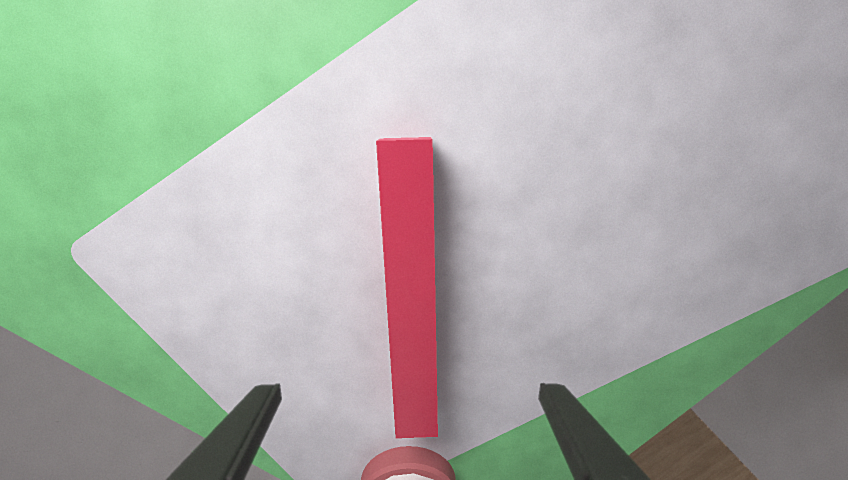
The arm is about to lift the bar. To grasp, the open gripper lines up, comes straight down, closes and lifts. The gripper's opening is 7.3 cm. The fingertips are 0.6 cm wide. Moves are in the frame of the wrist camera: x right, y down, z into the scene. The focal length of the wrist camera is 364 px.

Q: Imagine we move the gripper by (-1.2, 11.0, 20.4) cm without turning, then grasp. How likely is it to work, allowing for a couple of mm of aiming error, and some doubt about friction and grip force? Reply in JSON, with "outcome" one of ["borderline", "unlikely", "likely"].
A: {"outcome": "borderline"}

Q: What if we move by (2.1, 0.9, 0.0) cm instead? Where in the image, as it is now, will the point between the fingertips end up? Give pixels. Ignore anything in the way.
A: (485, 422)

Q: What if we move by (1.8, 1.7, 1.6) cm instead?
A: (467, 422)

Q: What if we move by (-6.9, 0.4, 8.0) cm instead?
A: (279, 332)
